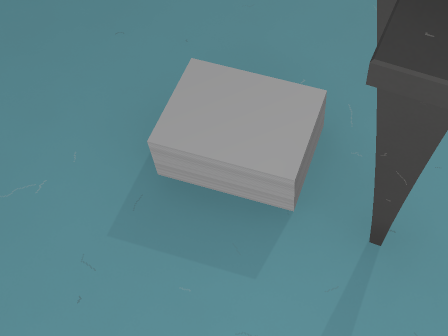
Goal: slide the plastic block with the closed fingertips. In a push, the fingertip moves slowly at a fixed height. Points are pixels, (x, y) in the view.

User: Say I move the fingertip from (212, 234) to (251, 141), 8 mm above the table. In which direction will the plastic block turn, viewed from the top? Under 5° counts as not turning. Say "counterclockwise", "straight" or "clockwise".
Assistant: counterclockwise
